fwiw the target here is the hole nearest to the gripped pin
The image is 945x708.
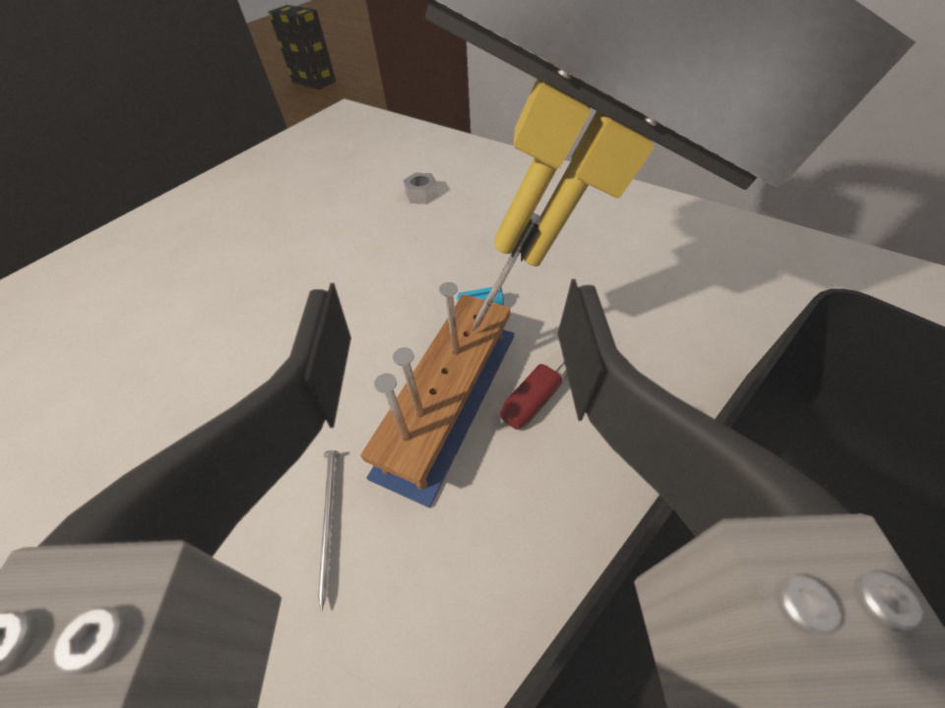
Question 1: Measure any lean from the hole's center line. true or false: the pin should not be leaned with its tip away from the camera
false
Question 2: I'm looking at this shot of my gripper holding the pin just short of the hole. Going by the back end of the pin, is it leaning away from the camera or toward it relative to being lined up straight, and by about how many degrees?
Away from the camera, 8°
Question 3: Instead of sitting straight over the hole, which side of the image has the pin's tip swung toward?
Left
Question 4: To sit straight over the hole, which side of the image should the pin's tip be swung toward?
Right
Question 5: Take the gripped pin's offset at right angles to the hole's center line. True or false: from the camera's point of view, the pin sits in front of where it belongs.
True
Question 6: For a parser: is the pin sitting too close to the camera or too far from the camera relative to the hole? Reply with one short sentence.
It is too close to the camera.
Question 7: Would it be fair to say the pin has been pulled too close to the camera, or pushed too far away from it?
pulled
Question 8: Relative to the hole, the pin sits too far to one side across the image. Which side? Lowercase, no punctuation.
right
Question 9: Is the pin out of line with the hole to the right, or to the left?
right
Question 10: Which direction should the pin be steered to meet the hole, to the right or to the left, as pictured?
It should be steered to the left.
